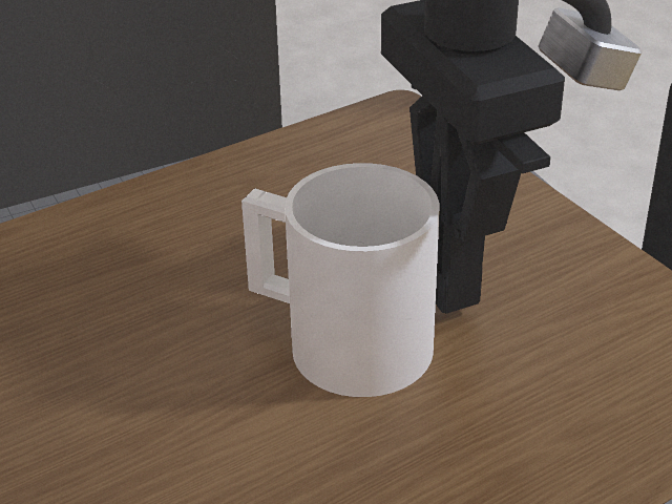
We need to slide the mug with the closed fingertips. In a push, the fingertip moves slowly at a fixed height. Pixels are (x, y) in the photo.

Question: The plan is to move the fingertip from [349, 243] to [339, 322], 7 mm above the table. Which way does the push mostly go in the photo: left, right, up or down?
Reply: down

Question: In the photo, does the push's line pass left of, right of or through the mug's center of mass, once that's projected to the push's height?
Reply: Left of it

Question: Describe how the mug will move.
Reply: It slides, and turns counterclockwise by about 10° (seen from above).
